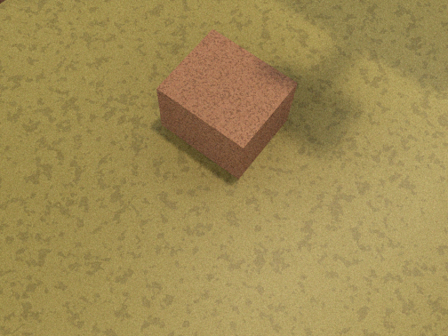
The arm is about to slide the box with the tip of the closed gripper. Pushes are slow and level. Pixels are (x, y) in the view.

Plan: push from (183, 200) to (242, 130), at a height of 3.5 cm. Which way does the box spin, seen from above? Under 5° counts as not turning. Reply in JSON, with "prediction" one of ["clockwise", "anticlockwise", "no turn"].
{"prediction": "anticlockwise"}
